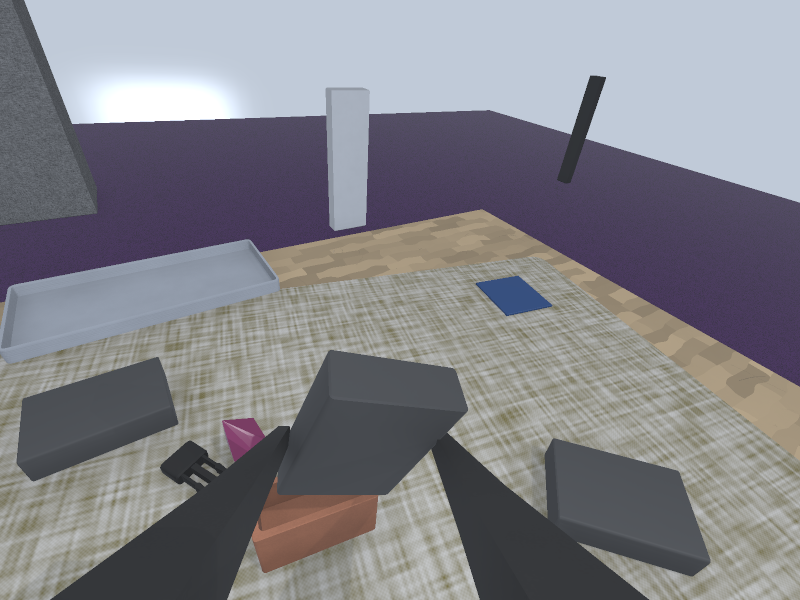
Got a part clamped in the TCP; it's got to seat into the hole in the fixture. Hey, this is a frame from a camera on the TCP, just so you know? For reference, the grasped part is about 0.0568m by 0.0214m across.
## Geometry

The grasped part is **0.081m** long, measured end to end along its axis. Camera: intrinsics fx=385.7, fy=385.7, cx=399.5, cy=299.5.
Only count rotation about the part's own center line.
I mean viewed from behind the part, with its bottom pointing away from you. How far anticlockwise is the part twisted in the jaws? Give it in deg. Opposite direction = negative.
7
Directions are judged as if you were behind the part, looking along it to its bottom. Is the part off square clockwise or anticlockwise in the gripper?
Anticlockwise
